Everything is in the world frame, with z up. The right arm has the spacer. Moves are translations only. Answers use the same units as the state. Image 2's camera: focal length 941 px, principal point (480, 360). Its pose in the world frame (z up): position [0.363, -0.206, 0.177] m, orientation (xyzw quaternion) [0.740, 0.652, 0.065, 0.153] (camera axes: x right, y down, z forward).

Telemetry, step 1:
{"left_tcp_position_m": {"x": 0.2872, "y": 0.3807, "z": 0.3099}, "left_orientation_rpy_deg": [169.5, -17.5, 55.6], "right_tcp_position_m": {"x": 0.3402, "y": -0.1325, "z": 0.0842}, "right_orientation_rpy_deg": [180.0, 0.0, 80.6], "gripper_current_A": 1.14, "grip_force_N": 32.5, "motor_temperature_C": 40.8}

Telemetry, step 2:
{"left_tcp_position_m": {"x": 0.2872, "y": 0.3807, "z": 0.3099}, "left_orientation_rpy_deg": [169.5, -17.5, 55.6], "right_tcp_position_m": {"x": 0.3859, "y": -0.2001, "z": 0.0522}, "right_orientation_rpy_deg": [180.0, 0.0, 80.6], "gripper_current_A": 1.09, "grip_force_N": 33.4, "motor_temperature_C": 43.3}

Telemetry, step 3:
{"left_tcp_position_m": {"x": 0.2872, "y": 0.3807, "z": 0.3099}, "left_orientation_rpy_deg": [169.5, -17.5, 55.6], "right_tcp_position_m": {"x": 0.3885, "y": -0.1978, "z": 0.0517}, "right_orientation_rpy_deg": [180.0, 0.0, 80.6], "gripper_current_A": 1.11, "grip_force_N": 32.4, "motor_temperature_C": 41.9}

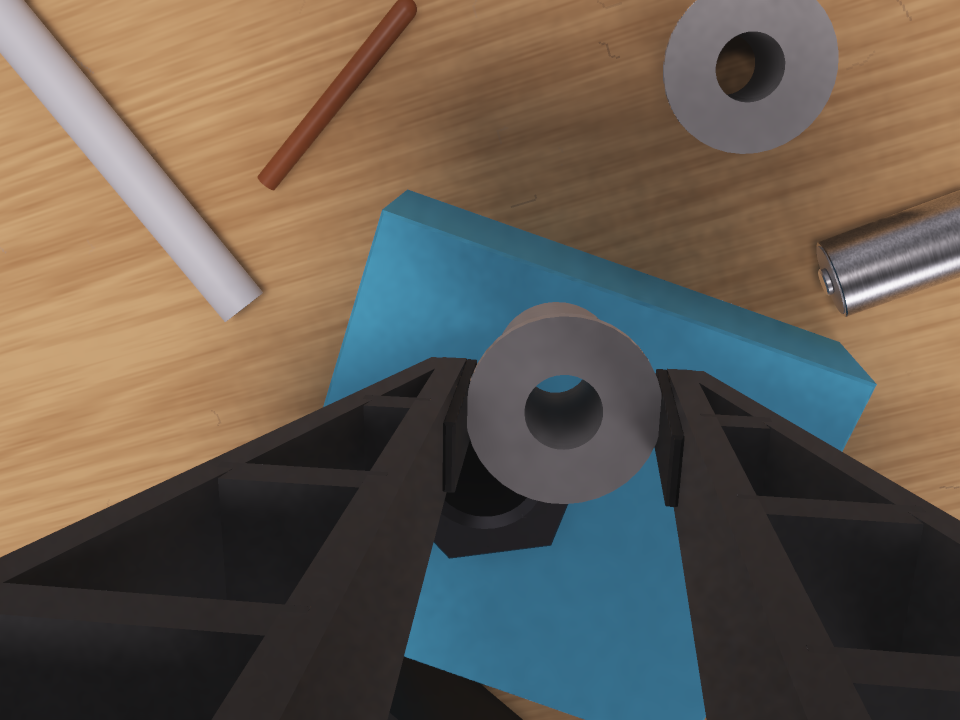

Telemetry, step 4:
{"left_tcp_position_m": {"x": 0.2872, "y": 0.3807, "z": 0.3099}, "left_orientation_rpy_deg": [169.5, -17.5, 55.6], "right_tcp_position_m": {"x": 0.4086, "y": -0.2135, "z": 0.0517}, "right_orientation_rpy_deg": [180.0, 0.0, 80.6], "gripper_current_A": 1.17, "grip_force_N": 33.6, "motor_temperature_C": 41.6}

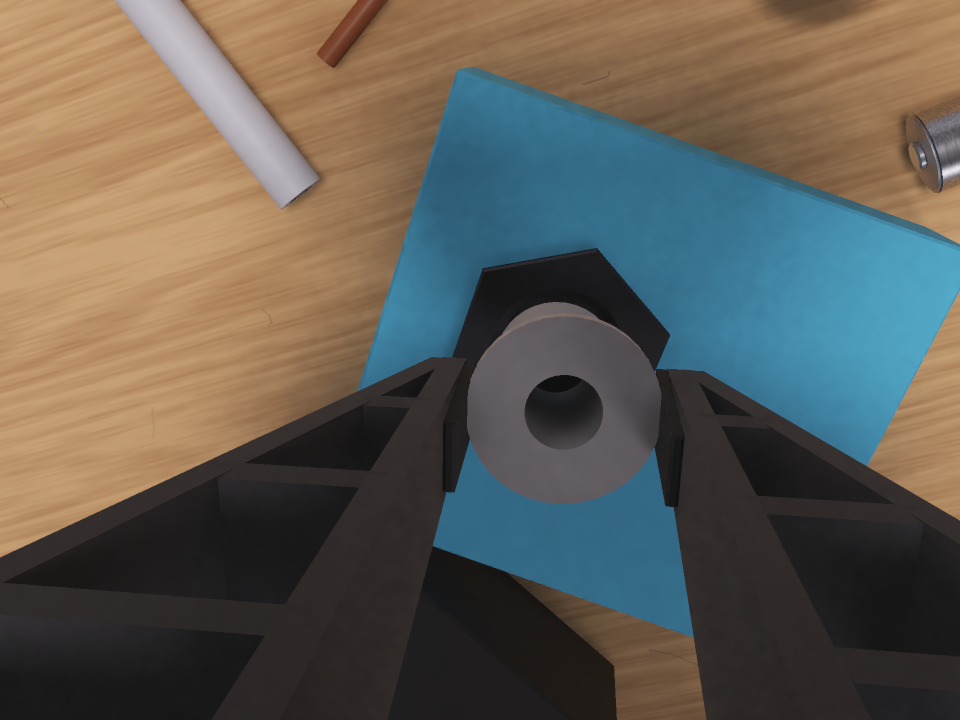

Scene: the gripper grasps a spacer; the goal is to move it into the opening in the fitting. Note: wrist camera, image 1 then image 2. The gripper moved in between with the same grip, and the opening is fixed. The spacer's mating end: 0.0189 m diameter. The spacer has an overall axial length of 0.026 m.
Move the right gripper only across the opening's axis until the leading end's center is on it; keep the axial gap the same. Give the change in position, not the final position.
{"x": 0.0025, "y": -0.0004, "z": 0.0000}
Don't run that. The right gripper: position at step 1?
{"x": 0.3402, "y": -0.1325, "z": 0.0842}
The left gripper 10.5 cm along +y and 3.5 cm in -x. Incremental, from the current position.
{"x": -0.0350, "y": 0.1050, "z": 0.0000}
